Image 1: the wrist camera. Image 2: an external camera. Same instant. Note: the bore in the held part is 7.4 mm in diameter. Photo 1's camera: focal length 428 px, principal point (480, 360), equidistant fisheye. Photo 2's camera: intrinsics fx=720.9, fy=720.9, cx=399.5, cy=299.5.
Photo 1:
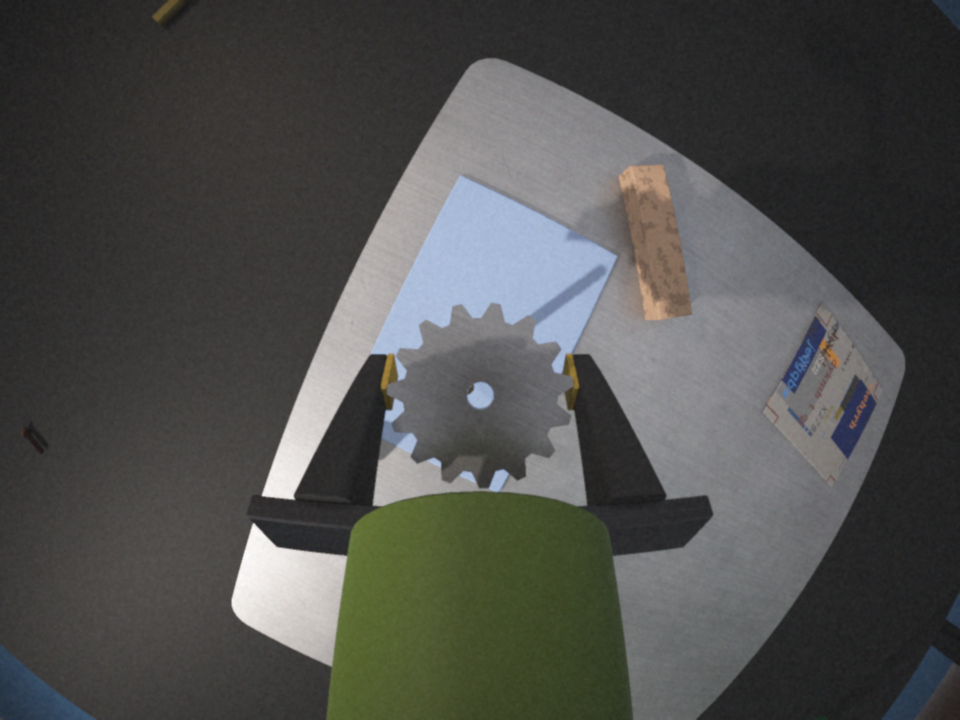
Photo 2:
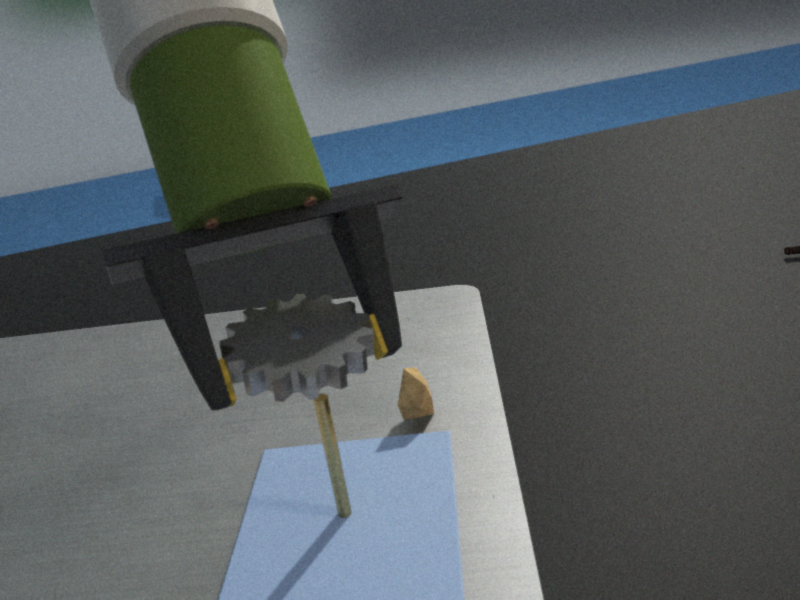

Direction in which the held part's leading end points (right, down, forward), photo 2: [0.04, 0.85, 0.52]
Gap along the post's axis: 19.4 mm
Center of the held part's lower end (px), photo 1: (480, 395)
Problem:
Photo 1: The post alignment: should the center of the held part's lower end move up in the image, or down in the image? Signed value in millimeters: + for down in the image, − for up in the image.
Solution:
0.7
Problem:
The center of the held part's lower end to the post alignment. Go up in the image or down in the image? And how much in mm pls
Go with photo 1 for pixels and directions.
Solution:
0.7 mm down
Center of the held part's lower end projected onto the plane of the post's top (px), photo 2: (310, 402)
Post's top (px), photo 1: (466, 386)
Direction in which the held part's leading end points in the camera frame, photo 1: [0.00, 0.06, 1.00]
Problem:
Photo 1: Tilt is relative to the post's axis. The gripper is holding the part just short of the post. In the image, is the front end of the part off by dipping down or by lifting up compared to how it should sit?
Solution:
down
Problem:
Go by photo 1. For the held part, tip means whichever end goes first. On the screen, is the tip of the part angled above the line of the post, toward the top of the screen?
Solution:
No
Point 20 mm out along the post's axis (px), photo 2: (310, 347)
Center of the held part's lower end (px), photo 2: (299, 353)
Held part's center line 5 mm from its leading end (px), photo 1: (480, 395)
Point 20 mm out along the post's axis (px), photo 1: (466, 397)
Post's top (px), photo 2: (320, 397)
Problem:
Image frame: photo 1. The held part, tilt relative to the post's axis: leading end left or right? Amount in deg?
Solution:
2° right
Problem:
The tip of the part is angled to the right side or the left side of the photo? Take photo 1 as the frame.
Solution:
It is angled to the right side.
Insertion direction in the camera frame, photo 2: [0.13, 0.90, 0.41]
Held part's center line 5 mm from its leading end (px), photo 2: (298, 341)
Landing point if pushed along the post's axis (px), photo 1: (478, 384)
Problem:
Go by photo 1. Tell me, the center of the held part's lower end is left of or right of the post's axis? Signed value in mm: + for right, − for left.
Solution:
4.0
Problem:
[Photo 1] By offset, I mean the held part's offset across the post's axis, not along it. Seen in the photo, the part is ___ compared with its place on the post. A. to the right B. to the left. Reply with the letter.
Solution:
A
